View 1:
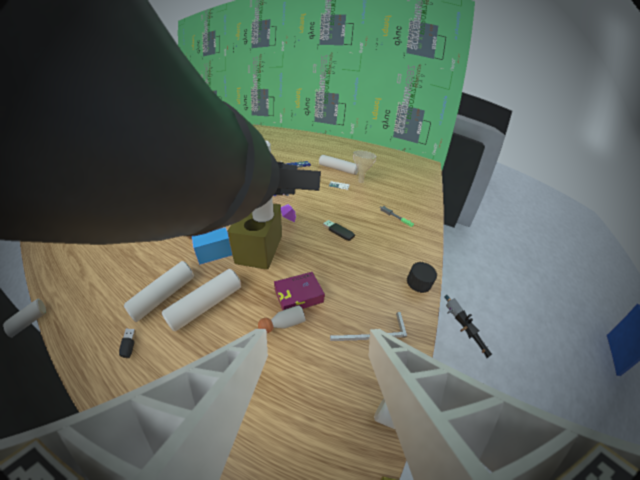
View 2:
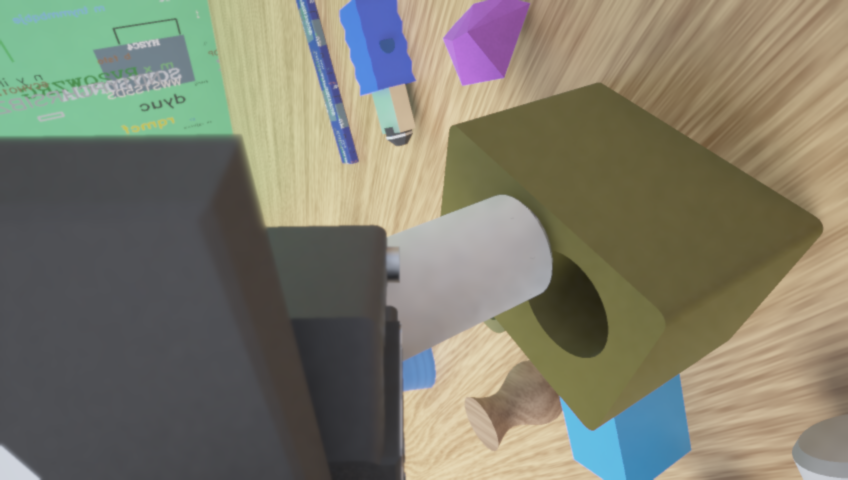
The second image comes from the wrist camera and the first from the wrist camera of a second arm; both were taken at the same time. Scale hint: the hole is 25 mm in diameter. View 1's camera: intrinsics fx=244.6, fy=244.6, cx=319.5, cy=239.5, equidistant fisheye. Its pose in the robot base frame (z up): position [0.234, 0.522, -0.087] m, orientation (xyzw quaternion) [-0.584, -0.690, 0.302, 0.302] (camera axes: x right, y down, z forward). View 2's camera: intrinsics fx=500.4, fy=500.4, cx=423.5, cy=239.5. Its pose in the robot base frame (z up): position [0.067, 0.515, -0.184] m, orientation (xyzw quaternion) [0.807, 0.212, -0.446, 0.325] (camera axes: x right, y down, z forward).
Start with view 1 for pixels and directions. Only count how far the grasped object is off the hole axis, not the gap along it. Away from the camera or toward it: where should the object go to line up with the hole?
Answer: Toward it
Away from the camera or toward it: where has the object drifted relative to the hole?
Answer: Away from it
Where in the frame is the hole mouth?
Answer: [254, 224]
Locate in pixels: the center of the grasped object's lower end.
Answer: [263, 217]
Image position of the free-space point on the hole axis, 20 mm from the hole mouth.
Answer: [253, 209]
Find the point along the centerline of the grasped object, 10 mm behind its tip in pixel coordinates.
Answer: [262, 209]
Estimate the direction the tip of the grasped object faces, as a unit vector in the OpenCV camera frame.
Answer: [-0.06, 0.77, 0.64]
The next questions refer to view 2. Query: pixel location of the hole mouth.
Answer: [562, 304]
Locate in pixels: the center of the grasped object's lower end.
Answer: [521, 242]
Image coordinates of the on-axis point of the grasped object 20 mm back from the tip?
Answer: [447, 275]
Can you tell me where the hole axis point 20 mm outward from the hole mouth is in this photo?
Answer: [487, 342]
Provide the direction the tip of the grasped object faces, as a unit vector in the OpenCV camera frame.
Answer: [0.86, -0.34, 0.39]
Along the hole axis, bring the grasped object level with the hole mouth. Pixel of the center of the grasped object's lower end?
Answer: [521, 242]
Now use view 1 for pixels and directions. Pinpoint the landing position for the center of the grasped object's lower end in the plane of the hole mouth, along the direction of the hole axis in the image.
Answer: [263, 217]
